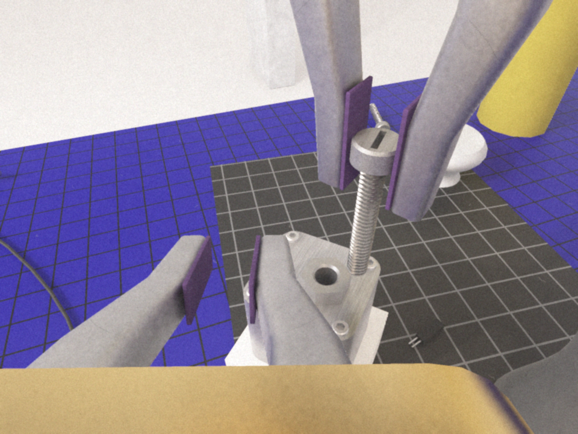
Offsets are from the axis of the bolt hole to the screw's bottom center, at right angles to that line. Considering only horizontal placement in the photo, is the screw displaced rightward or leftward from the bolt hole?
It's displaced rightward.
